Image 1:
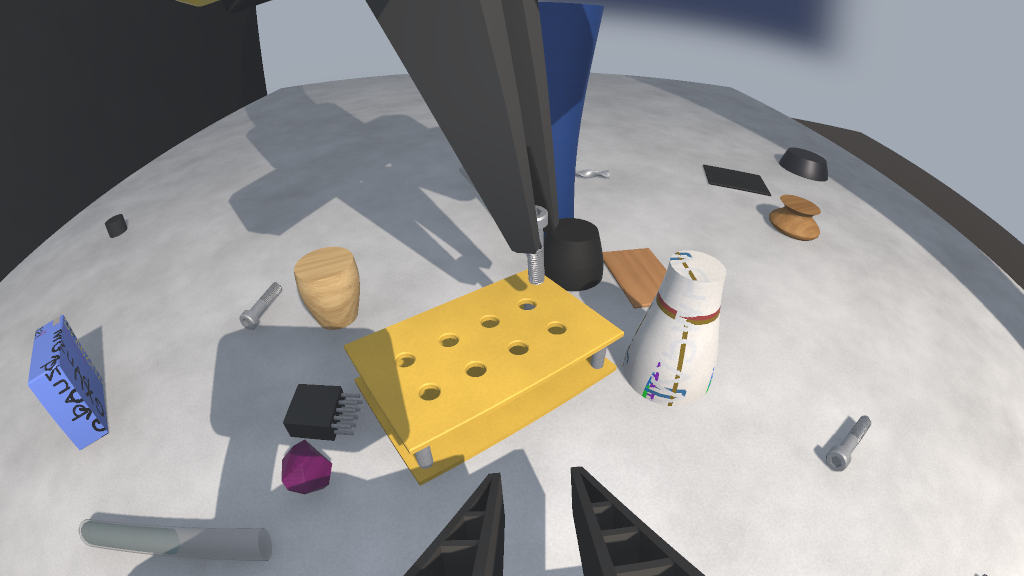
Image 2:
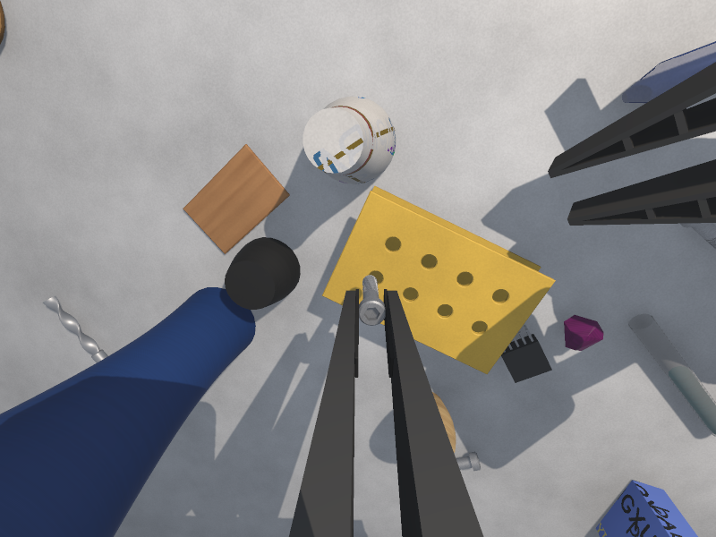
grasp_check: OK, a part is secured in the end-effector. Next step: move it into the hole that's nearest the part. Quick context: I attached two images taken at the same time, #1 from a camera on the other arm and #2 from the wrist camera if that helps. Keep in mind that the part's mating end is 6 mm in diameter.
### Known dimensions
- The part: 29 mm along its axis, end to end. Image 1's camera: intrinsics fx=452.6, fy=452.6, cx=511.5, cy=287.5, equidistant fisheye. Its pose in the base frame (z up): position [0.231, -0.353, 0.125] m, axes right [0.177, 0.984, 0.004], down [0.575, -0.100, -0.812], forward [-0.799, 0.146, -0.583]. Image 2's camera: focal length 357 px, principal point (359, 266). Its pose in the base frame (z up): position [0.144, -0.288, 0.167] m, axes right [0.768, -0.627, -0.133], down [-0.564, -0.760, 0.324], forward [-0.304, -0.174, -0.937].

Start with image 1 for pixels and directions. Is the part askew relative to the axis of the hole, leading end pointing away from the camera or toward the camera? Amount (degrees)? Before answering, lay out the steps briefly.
If it were straight, the part would be seen about 55° from end-on
It's seen about 49° from end-on
Its back end leans 55 - 49 = 6° toward the camera, so its leading end points away from the camera
Final answer: away, 6 deg
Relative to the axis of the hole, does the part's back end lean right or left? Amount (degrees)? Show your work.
Leading end at (536, 279)
10 mm back along its center line: (535, 258)
If it were straight, that would be at (537, 256)
The difference has a component of 1.8 px left
At about 2.86 px/mm, that's 1.8 / 2.86 = 0.6 mm
Its back end leans asin(0.6 / 10) = 3° that way, so its leading end points right
Final answer: left, 3 deg
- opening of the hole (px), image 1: (527, 304)
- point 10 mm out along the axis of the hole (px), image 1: (527, 282)
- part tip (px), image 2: (369, 281)
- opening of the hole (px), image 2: (375, 278)
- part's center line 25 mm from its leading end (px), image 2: (371, 308)
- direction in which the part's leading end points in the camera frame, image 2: [0.00, -0.33, 0.94]
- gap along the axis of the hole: 11.3 mm
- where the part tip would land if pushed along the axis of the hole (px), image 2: (372, 272)
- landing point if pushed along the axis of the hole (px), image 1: (535, 304)
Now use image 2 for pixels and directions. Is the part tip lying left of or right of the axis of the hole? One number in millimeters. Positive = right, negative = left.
-2.0
